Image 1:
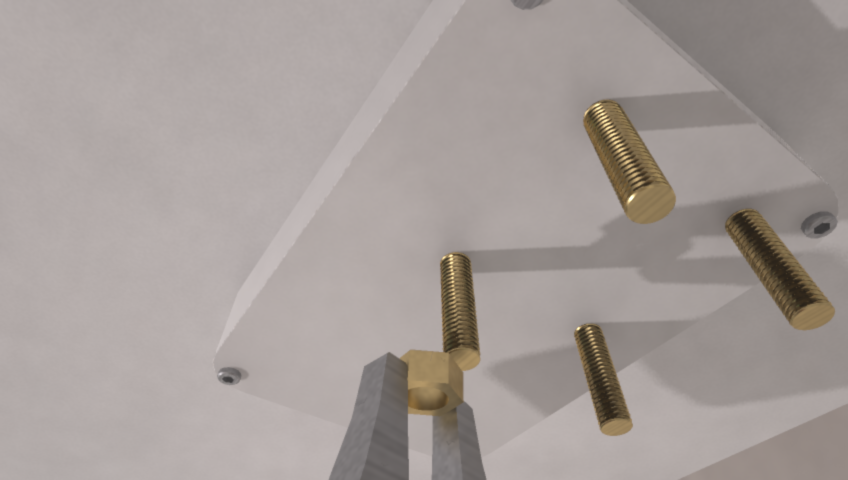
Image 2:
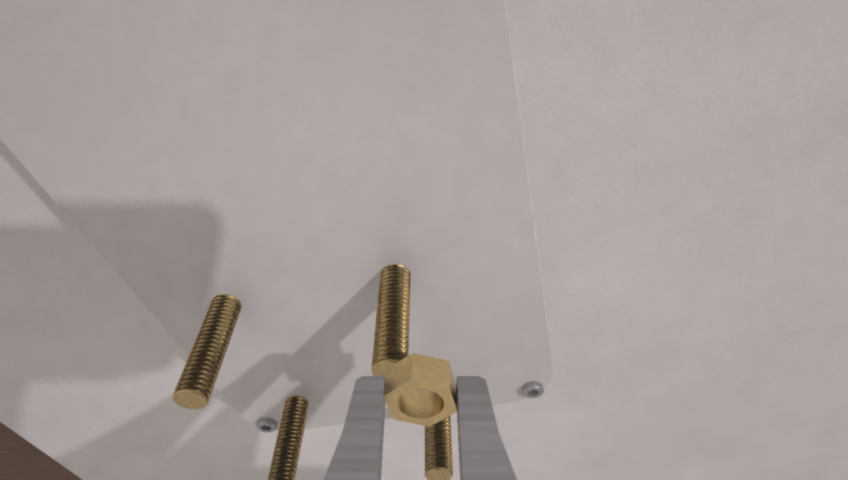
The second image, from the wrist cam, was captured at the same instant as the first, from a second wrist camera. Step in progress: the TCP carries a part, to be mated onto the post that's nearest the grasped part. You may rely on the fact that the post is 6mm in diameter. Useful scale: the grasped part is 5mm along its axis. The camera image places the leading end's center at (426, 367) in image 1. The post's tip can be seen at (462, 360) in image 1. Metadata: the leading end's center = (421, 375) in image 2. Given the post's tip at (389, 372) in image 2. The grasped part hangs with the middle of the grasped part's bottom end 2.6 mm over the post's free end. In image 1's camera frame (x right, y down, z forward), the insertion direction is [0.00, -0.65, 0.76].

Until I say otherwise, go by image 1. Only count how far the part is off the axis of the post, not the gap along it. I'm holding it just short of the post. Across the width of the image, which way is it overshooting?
To the left.

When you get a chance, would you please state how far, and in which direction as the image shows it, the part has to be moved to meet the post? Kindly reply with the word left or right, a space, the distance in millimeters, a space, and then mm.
right 5.4 mm

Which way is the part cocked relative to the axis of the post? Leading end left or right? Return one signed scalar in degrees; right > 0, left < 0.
3

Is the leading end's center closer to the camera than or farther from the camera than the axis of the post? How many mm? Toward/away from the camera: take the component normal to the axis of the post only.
2.2 mm closer

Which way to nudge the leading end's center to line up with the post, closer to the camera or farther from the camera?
farther

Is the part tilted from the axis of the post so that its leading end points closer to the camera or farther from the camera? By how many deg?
4° closer
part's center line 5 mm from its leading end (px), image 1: (425, 398)
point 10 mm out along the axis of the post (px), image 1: (465, 419)
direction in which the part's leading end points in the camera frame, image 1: [0.04, -0.70, 0.71]
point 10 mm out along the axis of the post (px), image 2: (386, 430)
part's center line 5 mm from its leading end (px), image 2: (420, 403)
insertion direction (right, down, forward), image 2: [0.00, -0.65, 0.76]
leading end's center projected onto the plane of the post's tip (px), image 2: (421, 361)
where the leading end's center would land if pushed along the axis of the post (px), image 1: (426, 353)

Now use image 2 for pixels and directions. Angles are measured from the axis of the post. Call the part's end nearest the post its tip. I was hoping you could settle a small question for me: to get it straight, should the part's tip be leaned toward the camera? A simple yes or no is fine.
Yes
